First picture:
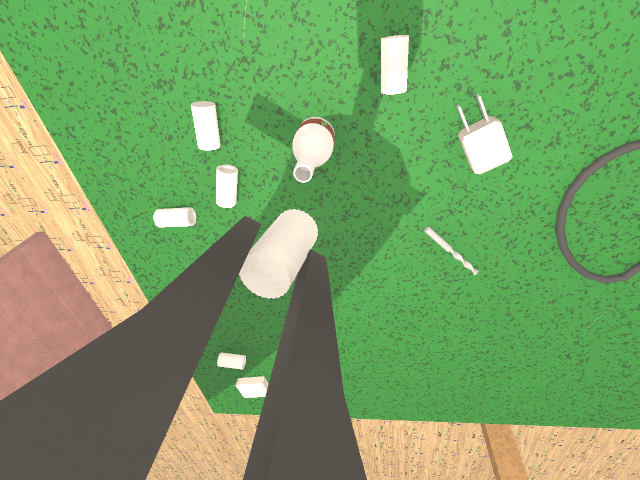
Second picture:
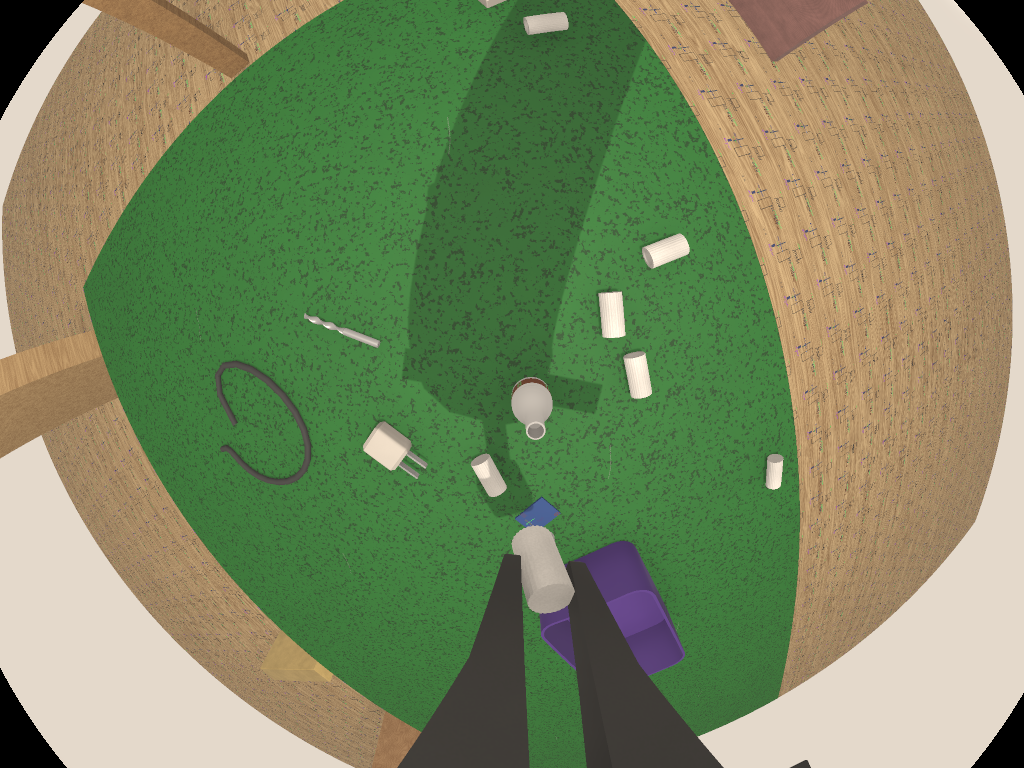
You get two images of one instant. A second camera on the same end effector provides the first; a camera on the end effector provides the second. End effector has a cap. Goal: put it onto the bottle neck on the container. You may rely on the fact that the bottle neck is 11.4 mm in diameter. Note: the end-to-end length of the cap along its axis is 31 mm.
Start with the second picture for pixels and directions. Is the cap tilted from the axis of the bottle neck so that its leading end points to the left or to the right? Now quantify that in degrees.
10° left

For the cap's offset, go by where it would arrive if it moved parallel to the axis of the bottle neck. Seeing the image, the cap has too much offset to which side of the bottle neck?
The left

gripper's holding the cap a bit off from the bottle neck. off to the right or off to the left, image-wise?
to the left

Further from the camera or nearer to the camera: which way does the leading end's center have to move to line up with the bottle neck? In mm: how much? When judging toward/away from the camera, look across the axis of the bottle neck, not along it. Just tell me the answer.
14.7 mm nearer

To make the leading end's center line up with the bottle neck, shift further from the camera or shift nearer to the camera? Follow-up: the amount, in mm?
14.7 mm nearer

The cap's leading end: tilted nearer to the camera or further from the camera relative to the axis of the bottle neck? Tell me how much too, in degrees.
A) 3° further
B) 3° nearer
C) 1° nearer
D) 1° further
B
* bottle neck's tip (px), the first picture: (302, 173)
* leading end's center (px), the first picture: (296, 229)
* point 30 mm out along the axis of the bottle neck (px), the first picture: (294, 198)
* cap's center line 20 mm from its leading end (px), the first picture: (277, 257)
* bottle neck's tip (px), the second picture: (535, 430)
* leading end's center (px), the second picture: (532, 541)
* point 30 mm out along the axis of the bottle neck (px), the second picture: (539, 454)
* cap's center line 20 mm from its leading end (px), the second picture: (543, 576)
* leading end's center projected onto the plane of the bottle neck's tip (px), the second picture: (526, 455)
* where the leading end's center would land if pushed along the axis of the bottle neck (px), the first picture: (319, 153)

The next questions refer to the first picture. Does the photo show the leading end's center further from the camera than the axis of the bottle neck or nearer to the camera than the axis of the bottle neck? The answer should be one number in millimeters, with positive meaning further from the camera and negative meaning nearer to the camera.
-15.3

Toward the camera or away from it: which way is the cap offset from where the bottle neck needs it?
Toward
